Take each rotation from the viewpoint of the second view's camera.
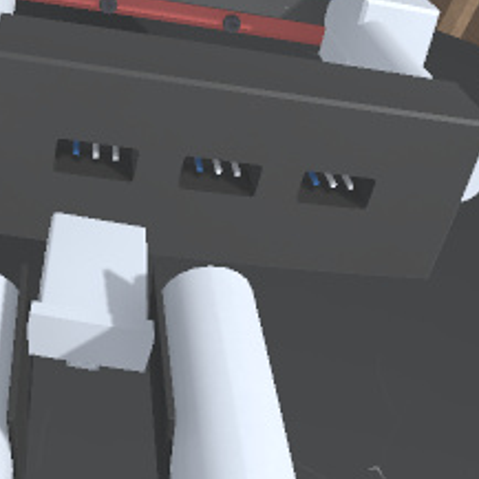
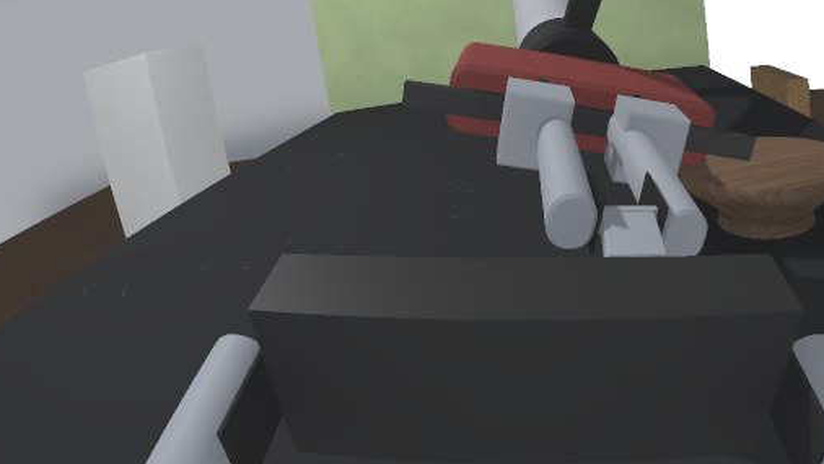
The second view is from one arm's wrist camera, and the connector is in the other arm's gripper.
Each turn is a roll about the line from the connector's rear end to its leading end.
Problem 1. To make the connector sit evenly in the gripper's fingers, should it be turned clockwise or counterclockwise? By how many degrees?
clockwise, 11 degrees

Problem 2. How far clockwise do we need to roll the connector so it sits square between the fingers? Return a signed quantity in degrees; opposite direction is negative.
11
